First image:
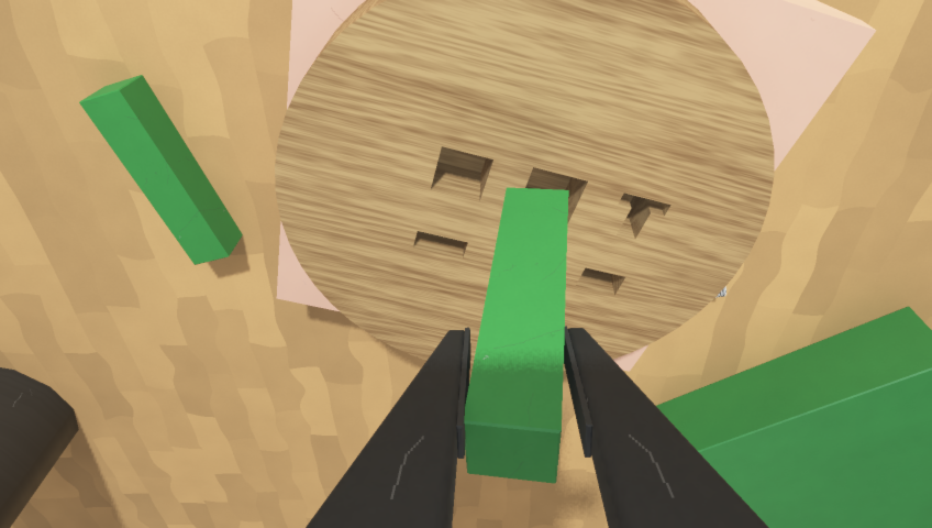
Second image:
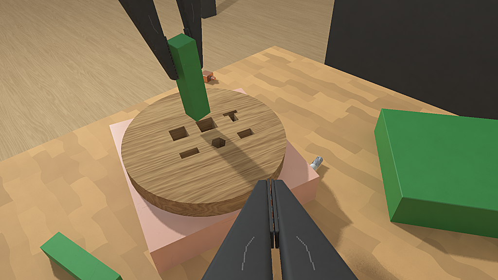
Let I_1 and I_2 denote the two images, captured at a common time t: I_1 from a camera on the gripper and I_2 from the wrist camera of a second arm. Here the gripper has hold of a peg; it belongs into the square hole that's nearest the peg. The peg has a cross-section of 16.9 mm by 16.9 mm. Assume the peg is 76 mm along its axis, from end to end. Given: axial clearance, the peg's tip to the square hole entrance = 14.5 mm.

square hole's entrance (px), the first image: [550, 197]
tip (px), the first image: [536, 213]
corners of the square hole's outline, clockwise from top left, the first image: [533, 167], [588, 181], [567, 225], [515, 212]
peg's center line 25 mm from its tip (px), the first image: [530, 271]
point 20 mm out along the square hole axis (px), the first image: [555, 238]
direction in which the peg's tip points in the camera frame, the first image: [0.14, -0.62, 0.77]
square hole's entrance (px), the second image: [206, 124]
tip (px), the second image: [198, 113]
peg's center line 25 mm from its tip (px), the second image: [192, 92]
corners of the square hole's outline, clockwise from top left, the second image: [195, 122], [211, 117], [218, 127], [201, 132]
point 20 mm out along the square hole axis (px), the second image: [205, 108]
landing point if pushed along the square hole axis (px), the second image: [199, 124]
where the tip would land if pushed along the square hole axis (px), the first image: [534, 184]
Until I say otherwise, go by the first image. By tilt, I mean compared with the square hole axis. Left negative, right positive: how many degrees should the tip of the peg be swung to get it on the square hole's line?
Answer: -6°
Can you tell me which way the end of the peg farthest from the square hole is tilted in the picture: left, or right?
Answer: Left
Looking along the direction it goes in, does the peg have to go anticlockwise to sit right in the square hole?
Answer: No
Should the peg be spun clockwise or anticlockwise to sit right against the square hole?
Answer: clockwise
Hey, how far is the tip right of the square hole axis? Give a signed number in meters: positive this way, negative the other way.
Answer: -0.005
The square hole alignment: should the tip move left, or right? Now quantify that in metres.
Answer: 0.005 m right
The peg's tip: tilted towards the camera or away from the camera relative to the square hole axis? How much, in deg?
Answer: 2 degrees away
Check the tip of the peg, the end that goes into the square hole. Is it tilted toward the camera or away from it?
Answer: Away from it
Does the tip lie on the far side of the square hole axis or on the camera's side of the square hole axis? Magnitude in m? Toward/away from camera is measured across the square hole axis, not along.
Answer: 0.005 m to the camera's side
